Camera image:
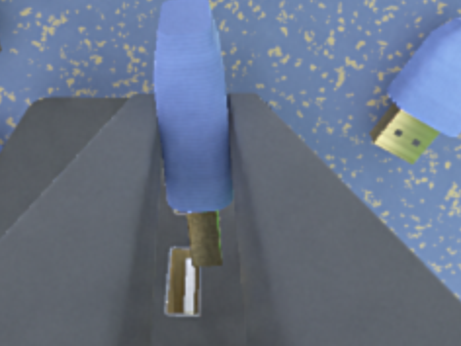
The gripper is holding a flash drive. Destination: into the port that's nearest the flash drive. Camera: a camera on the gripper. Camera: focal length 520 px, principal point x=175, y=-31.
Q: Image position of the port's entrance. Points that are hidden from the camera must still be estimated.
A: x=184, y=279
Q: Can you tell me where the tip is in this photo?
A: x=206, y=236
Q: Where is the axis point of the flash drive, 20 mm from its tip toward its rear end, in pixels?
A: x=195, y=123
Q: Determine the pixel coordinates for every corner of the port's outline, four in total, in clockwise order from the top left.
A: x=172, y=248, x=199, y=249, x=198, y=314, x=166, y=313
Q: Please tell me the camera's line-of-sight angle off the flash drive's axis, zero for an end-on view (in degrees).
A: 48
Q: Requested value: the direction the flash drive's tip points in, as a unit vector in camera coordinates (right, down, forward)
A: [0.10, 0.96, 0.25]
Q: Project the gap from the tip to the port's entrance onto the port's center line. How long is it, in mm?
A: 7.8 mm
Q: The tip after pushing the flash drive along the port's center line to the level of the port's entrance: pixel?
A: x=206, y=276
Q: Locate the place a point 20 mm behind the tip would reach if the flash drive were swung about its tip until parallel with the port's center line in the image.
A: x=204, y=124
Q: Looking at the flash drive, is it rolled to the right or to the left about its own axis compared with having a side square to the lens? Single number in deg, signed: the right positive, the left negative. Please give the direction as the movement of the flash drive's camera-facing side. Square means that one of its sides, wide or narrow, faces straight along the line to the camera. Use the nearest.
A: -2
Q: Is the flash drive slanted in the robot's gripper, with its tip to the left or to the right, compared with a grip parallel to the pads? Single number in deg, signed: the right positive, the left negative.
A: 4
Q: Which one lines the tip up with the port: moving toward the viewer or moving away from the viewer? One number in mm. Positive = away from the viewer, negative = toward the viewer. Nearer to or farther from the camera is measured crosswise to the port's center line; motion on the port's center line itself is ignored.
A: -0.5
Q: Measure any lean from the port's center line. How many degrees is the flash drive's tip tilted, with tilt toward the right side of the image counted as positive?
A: 4°
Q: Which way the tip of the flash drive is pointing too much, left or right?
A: It points too much to the right.
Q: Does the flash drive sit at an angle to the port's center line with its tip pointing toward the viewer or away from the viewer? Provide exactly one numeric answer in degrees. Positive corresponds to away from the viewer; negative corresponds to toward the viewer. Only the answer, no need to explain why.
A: -1
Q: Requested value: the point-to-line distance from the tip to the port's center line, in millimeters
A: 3.7
